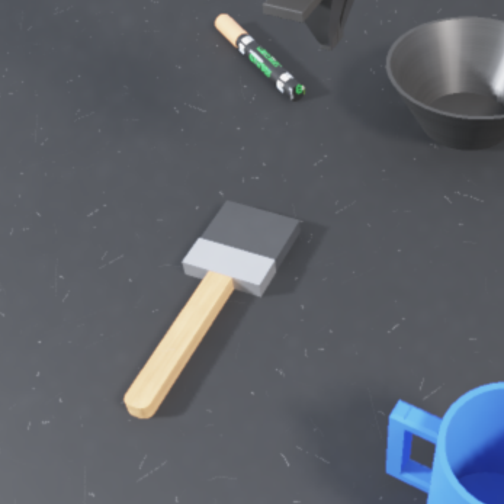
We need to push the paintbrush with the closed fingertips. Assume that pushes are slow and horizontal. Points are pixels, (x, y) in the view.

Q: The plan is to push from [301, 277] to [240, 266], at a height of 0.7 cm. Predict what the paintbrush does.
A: It slides, and turns counterclockwise by about 5° (seen from above).
